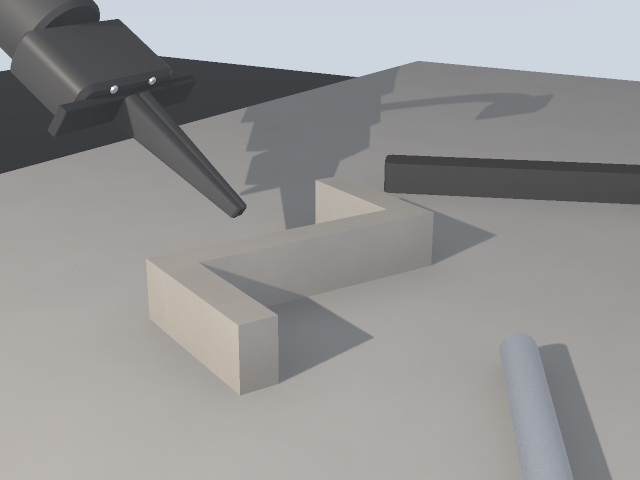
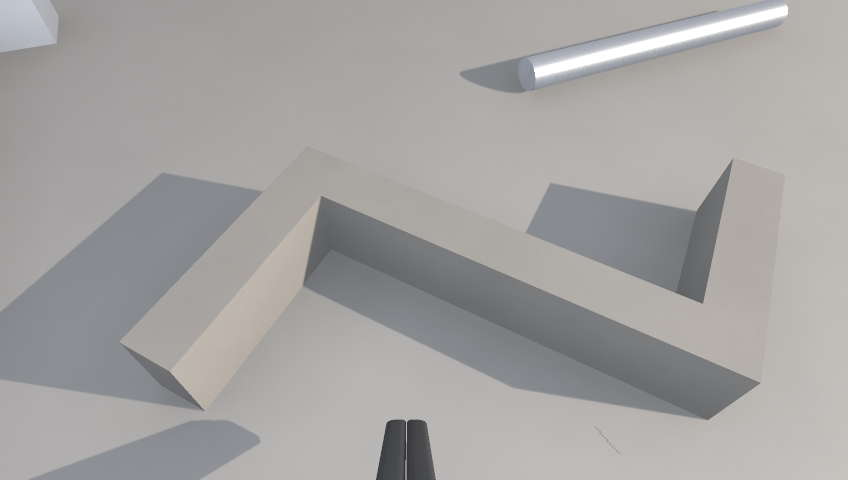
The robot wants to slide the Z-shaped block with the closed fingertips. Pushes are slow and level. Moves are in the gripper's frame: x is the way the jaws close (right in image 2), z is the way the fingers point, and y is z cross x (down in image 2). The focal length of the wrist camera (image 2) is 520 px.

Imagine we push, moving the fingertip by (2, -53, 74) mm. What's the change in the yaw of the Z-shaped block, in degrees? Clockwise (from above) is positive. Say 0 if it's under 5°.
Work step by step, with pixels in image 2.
The push goes from (406, 429) to (413, 179).
In image 2, it goes mostly up.
The center of mass is at (493, 273). Projected to the push's height, it's at (497, 256).
The push's line passes left of the center of mass.
Pushing up, left of the center of mass, turns it clockwise.
Answer: 16

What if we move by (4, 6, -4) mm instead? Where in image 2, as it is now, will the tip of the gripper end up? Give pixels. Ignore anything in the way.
(420, 460)

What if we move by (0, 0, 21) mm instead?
(407, 384)
